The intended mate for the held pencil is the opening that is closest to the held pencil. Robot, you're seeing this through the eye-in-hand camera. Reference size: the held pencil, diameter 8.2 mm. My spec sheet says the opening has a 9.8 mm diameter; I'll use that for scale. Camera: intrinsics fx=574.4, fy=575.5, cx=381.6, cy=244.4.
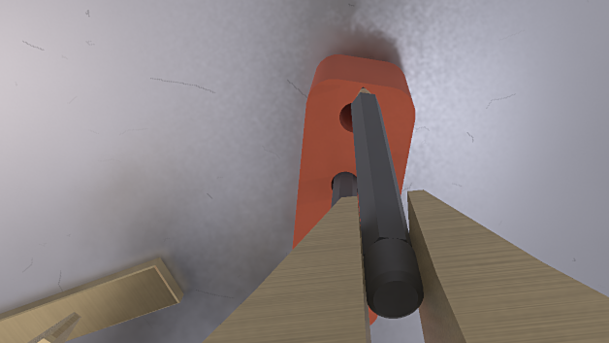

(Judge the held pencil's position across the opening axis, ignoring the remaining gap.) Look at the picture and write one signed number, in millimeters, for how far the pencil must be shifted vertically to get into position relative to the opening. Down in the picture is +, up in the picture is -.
+11 mm
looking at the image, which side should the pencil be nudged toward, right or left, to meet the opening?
left
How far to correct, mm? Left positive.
3 mm
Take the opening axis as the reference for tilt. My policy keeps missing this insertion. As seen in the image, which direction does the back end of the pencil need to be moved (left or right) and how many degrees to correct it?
Left, 2 degrees
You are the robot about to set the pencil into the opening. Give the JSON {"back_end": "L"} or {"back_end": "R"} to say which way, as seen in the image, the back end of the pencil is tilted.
{"back_end": "R"}
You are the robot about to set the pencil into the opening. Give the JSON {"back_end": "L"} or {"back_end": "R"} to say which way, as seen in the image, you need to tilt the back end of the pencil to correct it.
{"back_end": "L"}
